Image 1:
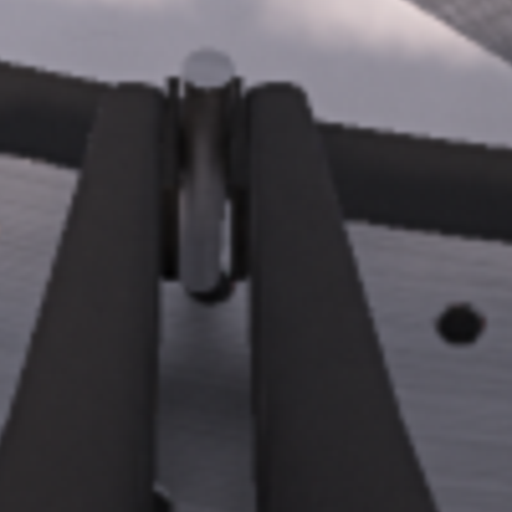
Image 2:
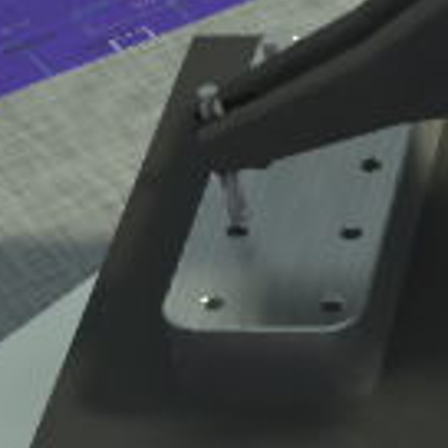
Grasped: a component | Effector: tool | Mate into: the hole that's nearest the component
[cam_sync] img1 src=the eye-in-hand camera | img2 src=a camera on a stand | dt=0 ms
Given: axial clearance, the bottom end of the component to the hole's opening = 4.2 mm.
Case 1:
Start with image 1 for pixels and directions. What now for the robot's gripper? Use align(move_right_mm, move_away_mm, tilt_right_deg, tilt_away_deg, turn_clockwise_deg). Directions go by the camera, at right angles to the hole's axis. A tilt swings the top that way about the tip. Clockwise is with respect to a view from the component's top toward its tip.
align(1.3, 1.1, -2, -2, 0)
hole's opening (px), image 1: (210, 283)
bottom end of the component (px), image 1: (198, 274)
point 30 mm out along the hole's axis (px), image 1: (211, 129)
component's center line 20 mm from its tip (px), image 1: (203, 168)
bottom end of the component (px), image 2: (239, 218)
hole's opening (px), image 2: (237, 230)
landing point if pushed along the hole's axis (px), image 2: (242, 233)
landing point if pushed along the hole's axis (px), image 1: (198, 292)
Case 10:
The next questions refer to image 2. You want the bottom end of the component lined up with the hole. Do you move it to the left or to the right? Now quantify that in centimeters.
0.10 cm left
